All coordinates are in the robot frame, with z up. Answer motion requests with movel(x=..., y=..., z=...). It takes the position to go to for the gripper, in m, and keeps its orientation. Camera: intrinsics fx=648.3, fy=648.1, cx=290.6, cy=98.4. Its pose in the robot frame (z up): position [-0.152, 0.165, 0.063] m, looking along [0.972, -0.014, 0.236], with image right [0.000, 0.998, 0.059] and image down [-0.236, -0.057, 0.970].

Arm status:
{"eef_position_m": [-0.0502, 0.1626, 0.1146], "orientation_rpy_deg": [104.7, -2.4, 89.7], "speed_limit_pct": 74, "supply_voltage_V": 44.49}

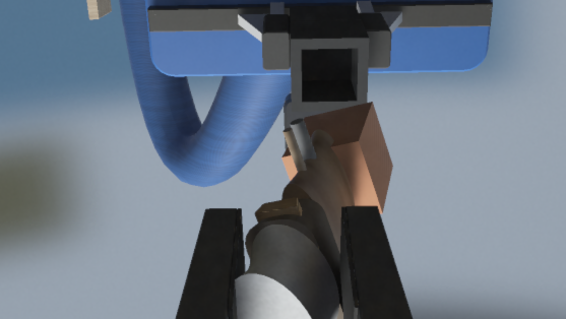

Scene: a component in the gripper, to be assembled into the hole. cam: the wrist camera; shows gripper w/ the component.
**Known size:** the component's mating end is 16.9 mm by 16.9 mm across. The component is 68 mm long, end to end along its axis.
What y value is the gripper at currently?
0.1626 m

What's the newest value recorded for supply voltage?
44.49 V

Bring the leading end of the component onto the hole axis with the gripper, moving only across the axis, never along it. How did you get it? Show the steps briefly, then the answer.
Now at [-0.0502, 0.1626, 0.1146]
Move by [0.0001, -0.0017, 0.0008]
x: -0.0502 + 0.0001 = -0.0501
y: 0.1626 - 0.0017 = 0.1609
z: 0.1146 + 0.0008 = 0.1154
Answer: movel(x=-0.0501, y=0.1609, z=0.1154)
